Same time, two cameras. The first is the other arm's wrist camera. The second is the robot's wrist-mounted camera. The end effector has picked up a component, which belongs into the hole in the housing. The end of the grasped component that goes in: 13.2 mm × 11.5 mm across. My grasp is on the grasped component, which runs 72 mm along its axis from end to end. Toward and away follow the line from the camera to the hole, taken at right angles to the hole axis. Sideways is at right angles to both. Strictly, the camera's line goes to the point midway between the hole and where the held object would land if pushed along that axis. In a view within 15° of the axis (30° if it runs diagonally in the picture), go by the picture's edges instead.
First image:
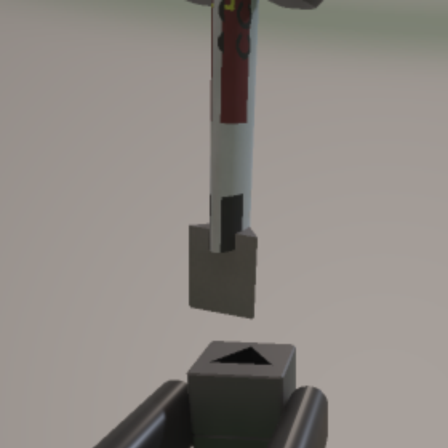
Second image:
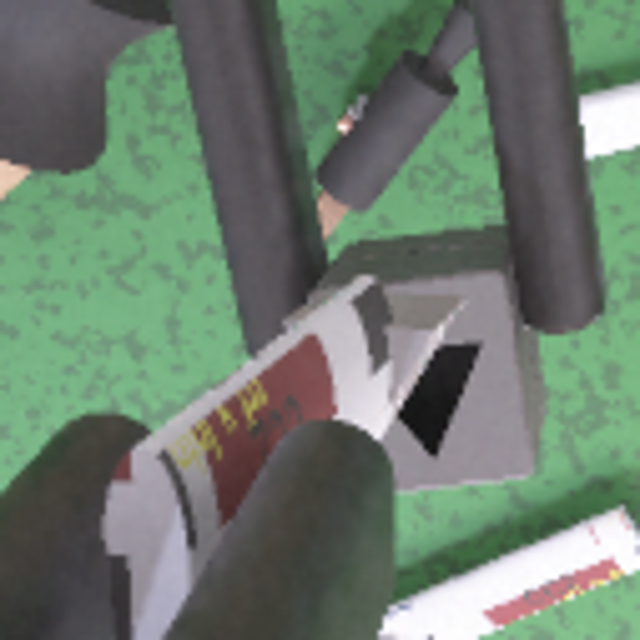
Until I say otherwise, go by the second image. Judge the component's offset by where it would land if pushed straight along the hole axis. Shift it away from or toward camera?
Away

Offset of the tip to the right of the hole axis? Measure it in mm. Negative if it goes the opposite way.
-4.2

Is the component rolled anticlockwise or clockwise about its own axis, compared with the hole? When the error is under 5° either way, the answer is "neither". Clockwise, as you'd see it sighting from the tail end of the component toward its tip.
clockwise

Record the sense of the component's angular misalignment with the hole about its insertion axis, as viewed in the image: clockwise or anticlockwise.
clockwise

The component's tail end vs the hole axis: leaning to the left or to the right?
left

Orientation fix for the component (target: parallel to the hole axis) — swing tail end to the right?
yes
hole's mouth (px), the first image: (244,357)
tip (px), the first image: (228,308)
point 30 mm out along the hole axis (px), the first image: (238,215)
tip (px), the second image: (398,331)
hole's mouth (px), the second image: (422,387)
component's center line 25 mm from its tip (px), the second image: (332,393)
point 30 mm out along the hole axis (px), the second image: (384,479)
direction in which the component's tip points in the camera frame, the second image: [0.07, -0.30, 0.95]
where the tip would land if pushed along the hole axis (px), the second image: (414,298)
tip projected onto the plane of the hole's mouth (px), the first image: (231,372)
